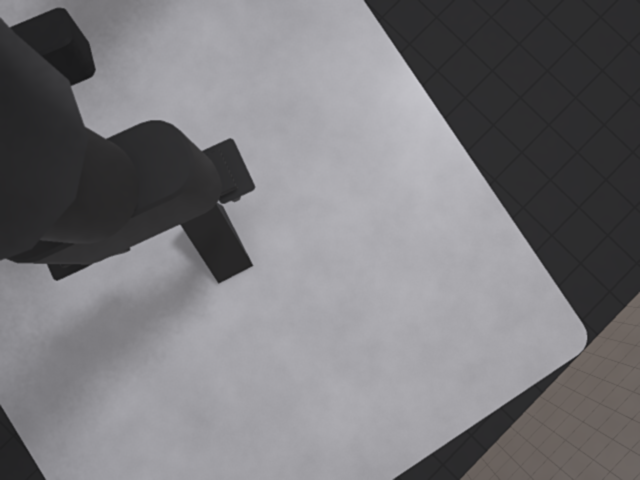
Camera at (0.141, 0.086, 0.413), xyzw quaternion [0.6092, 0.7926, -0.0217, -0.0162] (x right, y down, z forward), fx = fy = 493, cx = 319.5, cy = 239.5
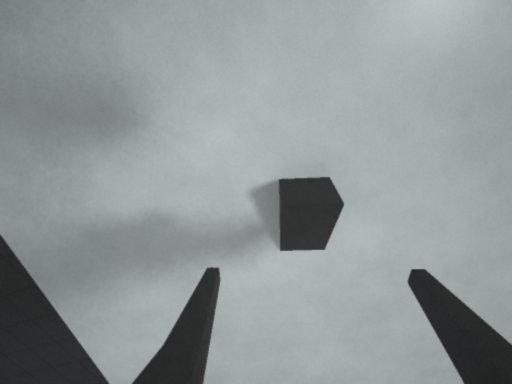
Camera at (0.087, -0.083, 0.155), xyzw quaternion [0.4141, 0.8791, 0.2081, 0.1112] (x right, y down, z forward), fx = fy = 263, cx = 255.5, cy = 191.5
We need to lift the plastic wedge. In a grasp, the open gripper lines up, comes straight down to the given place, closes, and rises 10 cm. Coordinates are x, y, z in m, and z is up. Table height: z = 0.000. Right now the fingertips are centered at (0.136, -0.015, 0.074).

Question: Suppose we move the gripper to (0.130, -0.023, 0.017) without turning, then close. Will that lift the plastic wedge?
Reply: Yes.

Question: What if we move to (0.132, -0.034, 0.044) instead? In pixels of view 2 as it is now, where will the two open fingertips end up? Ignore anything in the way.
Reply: (203, 207) and (362, 207)

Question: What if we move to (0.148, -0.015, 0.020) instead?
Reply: (220, 221) and (348, 221)

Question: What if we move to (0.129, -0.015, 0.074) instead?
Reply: (229, 264) and (423, 265)

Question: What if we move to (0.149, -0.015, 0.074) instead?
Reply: (201, 291) and (382, 293)

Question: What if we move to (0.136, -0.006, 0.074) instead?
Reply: (237, 284) and (422, 285)

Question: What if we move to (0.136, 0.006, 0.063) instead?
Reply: (258, 279) and (426, 280)

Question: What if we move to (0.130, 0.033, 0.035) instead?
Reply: (302, 260) and (436, 261)
